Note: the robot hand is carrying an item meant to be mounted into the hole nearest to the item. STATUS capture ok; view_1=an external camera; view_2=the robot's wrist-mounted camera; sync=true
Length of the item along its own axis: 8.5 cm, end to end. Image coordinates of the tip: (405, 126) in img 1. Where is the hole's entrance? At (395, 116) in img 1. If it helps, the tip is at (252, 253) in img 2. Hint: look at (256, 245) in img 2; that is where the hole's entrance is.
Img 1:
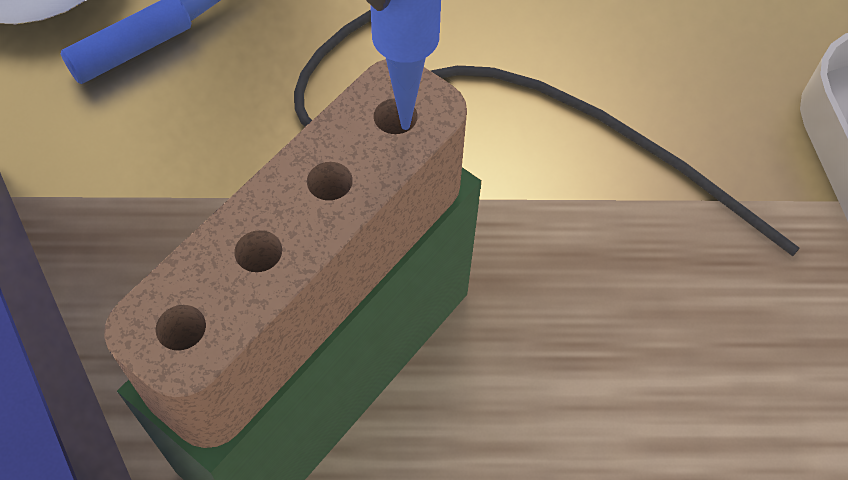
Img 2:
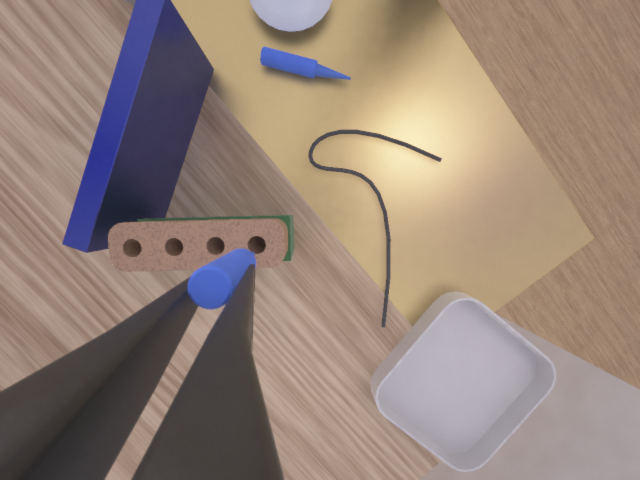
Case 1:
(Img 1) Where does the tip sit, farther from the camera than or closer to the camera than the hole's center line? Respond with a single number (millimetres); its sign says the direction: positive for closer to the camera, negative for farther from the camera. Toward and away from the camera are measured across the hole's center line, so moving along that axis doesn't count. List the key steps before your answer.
Tip at (405, 126), hole at (395, 116)
Gap along the axis ≈ 2.4 mm
Pushed straight in, it lands at (405, 131)
Its miss has a component of 15.8 px closer to the camera
Scale that way ≈ 3.2 px/mm
Offset = 15.8 / 3.2 = 4.9 mm
Answer: 4.9
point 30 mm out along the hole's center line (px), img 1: (394, 38)
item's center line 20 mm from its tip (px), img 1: (405, 76)
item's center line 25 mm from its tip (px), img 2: (244, 260)
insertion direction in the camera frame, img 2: [-0.03, -0.09, 1.00]
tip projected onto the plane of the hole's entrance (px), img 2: (253, 253)
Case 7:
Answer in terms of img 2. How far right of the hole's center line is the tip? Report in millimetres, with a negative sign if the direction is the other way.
-2.0
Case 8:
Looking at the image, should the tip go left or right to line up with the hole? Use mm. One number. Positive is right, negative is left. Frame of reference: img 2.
2.0
